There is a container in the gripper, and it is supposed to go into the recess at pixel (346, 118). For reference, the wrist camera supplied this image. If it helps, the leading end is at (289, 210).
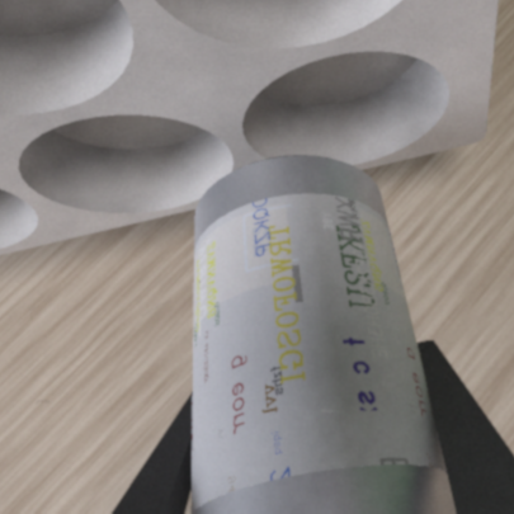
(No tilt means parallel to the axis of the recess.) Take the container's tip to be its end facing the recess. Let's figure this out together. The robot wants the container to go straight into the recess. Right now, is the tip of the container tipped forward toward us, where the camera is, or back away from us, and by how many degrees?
Back away from us, 10.9 degrees.
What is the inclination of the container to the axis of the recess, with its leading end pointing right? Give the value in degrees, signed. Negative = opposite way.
0.8
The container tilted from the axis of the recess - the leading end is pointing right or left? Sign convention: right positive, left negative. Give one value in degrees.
0.8
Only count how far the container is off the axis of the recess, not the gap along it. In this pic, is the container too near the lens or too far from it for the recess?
Too far
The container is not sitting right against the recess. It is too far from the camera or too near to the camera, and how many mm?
Too far from the camera, by 18.3 mm.
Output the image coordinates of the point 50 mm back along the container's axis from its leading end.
(307, 370)
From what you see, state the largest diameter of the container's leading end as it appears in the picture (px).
173 px
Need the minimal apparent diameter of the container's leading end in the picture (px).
98 px
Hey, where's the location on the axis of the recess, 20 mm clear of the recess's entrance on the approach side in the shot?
(359, 177)
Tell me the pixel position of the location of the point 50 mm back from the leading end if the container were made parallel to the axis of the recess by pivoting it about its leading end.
(314, 378)
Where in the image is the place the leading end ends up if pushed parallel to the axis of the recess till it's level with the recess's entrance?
(282, 159)
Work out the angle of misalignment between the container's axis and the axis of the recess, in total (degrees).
11.0°
